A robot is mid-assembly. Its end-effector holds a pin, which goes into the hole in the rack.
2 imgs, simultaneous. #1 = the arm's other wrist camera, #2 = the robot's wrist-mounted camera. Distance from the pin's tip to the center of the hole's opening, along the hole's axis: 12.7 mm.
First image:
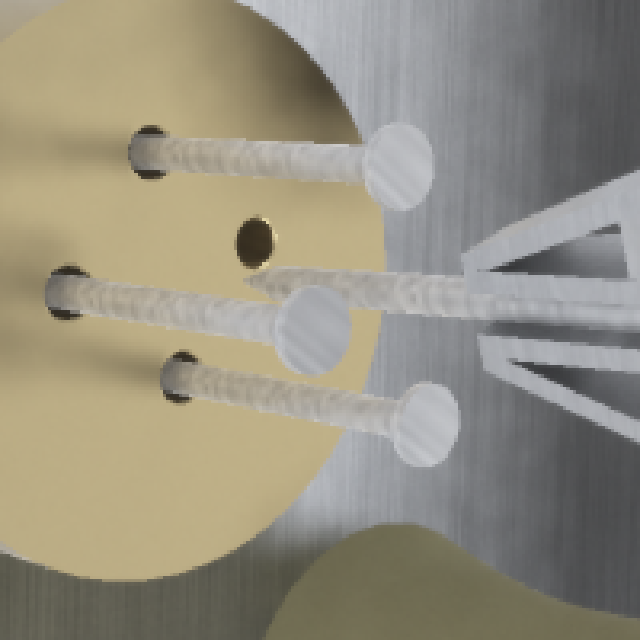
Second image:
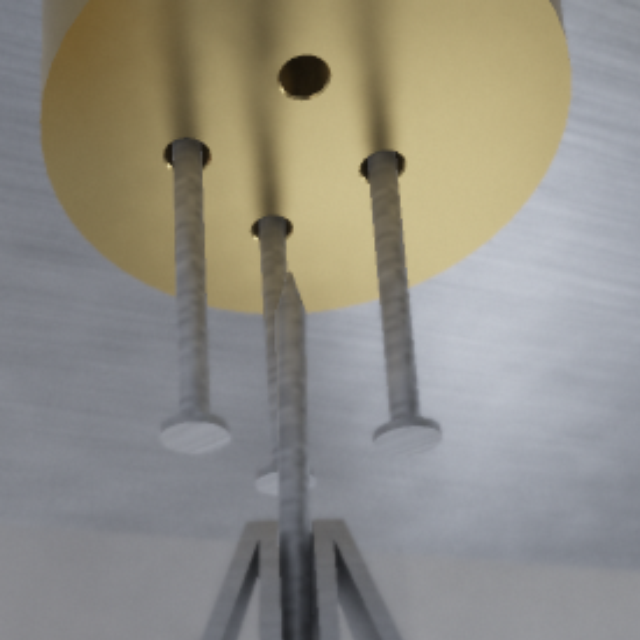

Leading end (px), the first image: (245, 280)
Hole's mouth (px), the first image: (256, 243)
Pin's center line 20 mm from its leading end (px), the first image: (406, 293)
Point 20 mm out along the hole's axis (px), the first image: (402, 258)
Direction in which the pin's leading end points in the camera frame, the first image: [-0.75, -0.05, 0.66]
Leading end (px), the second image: (290, 272)
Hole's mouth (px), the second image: (304, 78)
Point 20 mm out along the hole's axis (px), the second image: (316, 260)
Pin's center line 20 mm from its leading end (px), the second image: (293, 447)
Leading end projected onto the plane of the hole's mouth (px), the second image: (284, 171)
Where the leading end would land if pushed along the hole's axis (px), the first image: (156, 269)
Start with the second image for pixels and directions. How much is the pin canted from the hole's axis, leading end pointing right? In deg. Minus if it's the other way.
2.1
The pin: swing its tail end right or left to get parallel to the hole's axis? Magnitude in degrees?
2.1 degrees right
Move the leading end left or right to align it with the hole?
Right
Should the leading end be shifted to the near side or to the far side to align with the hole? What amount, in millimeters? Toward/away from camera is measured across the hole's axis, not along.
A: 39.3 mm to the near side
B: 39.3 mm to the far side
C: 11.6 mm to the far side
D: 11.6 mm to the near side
D
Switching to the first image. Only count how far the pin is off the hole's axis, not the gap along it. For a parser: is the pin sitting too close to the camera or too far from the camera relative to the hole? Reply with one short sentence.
It is too close to the camera.
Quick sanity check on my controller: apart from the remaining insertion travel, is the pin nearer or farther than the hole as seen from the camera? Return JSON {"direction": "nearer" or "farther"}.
{"direction": "nearer"}
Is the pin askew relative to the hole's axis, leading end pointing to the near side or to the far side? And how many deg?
0.8 degrees to the far side
